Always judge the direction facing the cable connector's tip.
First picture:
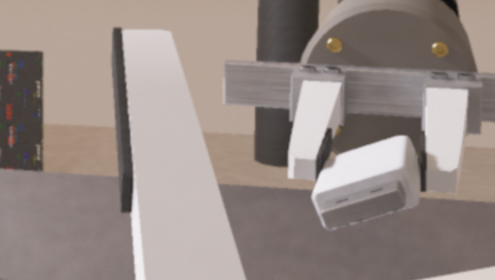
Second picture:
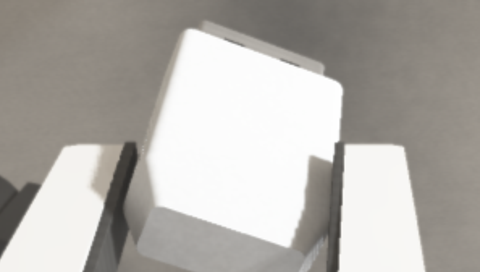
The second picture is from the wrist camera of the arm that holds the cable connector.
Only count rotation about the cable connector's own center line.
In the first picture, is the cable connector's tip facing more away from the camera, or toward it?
toward
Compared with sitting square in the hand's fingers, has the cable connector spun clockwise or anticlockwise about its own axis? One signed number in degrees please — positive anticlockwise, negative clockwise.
23
